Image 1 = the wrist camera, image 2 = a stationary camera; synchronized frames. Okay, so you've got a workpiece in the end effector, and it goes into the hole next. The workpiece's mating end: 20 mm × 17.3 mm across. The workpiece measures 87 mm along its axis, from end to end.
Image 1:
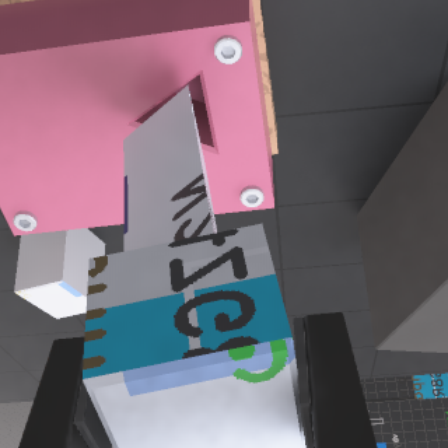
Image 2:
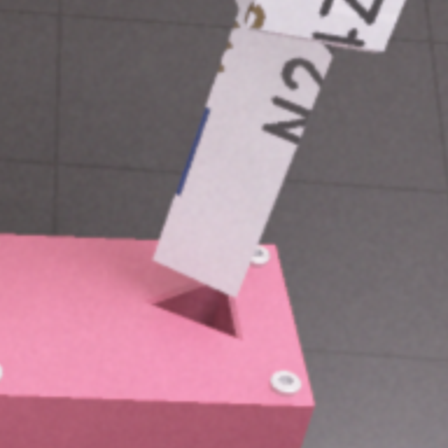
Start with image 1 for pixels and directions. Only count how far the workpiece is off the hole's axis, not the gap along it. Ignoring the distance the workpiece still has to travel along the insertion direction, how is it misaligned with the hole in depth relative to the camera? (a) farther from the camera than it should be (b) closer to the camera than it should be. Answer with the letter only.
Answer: b
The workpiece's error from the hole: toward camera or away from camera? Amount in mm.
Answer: Toward camera, 1.8 mm.
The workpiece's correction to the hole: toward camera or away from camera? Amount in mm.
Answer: Away from camera, 1.8 mm.
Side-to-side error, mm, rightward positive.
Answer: -2.1 mm
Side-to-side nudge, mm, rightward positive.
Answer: 2.1 mm
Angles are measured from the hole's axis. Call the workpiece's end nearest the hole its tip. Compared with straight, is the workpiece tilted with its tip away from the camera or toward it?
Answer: It's tilted with its tip away from the camera.
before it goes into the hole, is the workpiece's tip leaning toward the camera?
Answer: no
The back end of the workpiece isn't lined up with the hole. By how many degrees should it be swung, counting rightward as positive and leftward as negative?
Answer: -6°
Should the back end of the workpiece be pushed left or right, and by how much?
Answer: Left, 6°
